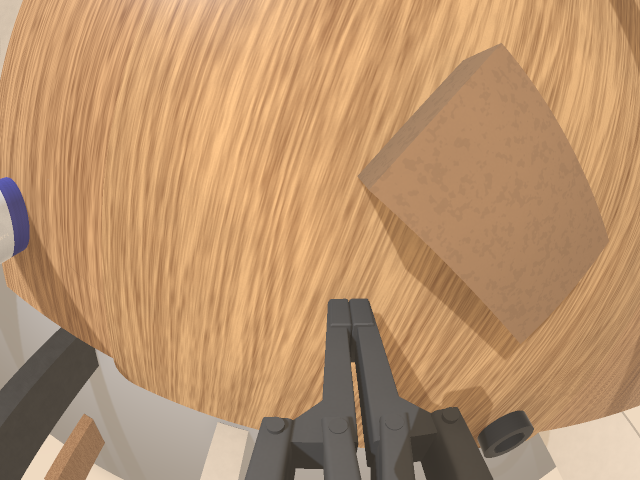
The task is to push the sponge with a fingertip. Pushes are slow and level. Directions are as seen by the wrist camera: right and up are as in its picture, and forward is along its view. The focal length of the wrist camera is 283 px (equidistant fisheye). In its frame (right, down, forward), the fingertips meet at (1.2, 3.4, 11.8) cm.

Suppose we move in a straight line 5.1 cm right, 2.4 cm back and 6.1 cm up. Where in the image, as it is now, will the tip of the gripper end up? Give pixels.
(482, 168)

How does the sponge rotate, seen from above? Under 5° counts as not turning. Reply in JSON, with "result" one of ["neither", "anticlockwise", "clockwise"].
{"result": "clockwise"}
